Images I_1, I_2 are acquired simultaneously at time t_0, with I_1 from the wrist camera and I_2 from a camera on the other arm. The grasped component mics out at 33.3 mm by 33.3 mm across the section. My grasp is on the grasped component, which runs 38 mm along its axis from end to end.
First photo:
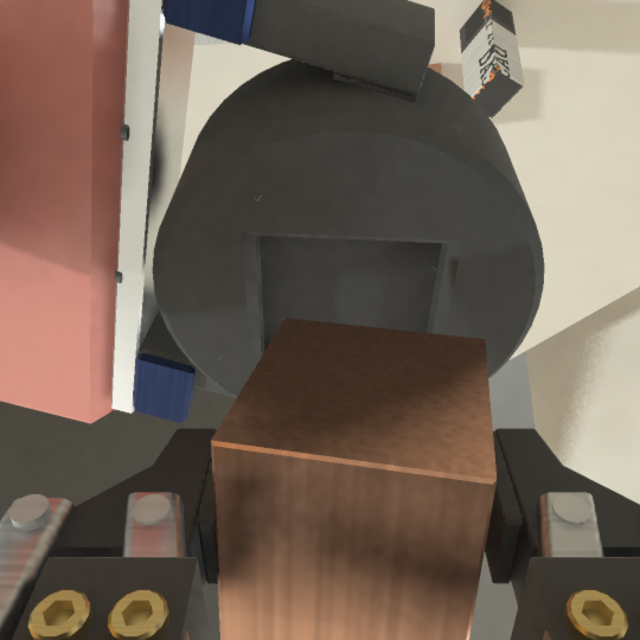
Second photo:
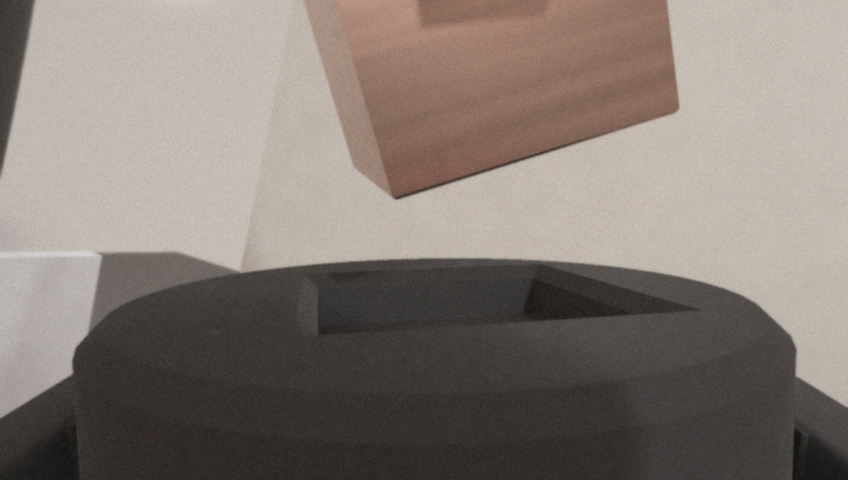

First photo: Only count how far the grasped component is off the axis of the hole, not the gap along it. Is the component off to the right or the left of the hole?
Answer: It's off to the right.

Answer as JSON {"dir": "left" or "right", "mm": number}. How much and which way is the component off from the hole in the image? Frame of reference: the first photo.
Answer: {"dir": "right", "mm": 5.3}

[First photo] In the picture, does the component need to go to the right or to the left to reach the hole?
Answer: It needs to go to the left.

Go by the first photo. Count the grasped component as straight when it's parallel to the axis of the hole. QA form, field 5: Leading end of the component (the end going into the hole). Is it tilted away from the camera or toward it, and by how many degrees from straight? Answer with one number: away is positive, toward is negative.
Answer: 17°

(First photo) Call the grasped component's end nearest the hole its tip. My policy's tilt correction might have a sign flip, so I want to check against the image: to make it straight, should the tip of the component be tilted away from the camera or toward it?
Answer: The tip should be tilted toward the camera.

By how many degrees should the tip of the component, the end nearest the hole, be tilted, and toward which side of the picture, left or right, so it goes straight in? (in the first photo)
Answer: 8° to the left

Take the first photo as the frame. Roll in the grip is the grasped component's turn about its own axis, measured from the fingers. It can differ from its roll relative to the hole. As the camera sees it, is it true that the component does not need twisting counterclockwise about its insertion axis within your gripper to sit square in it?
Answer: No

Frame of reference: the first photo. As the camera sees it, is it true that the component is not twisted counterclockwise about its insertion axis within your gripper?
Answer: Yes

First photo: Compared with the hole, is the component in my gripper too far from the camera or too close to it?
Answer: It's too far from the camera.
